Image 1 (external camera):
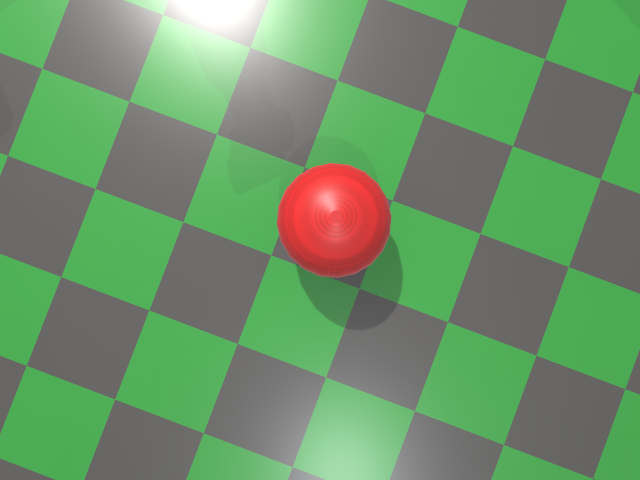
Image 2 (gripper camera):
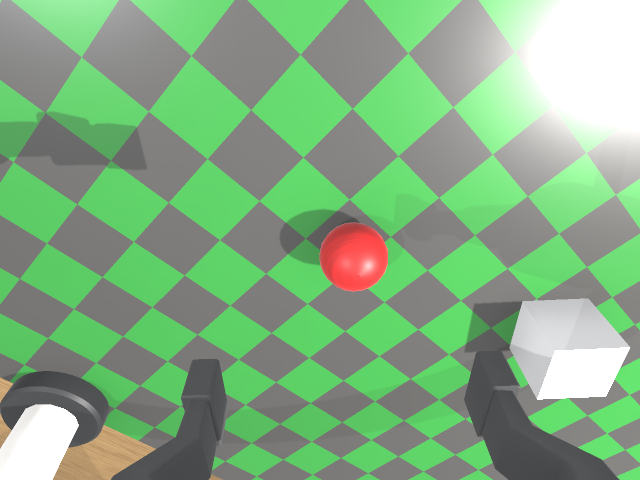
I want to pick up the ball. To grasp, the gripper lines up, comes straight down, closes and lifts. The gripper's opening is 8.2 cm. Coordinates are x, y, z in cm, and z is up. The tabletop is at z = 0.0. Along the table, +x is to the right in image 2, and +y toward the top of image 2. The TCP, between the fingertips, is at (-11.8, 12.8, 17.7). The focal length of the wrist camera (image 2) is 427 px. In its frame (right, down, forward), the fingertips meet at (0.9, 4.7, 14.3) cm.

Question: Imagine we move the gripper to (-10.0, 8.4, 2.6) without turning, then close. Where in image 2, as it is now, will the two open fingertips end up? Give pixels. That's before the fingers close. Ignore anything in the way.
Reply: (294, 247) and (413, 244)

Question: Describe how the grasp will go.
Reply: It's held firmly, and lifts cleanly.

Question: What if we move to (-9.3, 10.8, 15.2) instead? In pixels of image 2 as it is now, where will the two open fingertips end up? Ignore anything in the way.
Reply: (301, 366) and (501, 360)

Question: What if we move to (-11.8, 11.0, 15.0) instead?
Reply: (240, 360) and (440, 354)

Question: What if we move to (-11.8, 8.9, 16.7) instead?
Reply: (239, 428) and (443, 422)

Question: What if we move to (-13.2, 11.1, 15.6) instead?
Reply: (200, 370) and (407, 364)

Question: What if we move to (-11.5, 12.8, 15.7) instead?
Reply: (241, 340) and (460, 334)

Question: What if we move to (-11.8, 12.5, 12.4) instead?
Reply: (244, 290) and (429, 285)

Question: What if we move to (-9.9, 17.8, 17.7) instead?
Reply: (271, 260) and (570, 253)
